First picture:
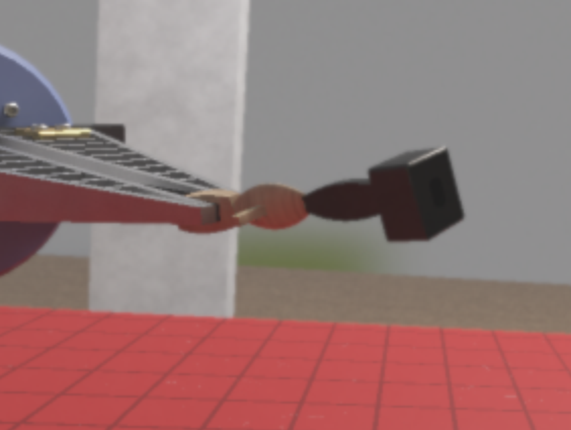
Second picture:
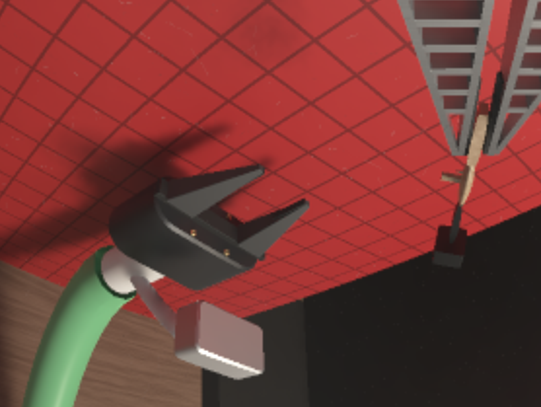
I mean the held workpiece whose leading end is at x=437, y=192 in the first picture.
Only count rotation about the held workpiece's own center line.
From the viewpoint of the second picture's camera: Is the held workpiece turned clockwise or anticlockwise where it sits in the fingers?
Clockwise
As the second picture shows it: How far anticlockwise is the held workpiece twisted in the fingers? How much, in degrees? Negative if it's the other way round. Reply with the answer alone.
-12
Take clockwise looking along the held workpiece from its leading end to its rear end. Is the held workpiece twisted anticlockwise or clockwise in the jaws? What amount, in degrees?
Anticlockwise, 12 degrees
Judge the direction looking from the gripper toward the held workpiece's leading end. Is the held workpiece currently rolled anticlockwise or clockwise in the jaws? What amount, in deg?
Clockwise, 12 degrees
